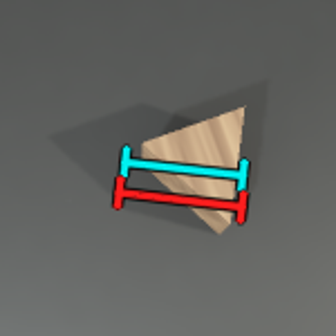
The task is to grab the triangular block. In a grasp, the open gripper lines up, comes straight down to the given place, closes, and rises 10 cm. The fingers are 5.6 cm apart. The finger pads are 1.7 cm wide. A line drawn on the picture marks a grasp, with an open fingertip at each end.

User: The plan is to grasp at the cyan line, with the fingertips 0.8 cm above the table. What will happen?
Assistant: It's held firmly, and lifts cleanly.
